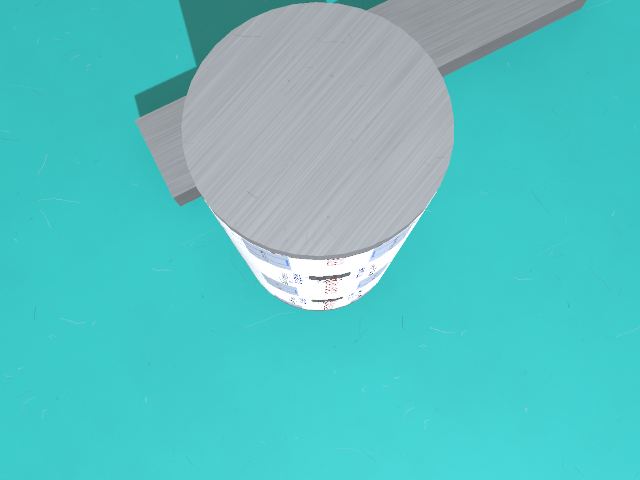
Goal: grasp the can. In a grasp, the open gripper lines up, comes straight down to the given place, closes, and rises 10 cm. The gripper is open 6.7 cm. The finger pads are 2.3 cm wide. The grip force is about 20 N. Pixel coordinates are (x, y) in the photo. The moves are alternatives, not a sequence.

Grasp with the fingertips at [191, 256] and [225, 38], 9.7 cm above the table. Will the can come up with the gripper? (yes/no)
no

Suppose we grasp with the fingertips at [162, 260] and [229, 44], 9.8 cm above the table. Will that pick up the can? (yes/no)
no
